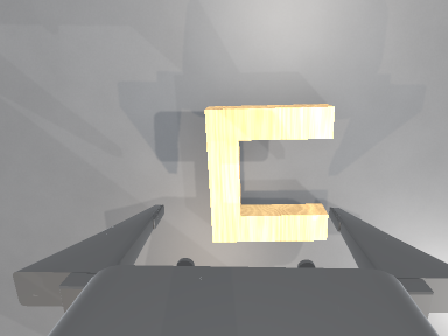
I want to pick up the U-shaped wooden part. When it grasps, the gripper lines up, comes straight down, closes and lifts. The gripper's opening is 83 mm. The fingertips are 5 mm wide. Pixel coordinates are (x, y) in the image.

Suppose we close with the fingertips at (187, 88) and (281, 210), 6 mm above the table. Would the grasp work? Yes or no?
No
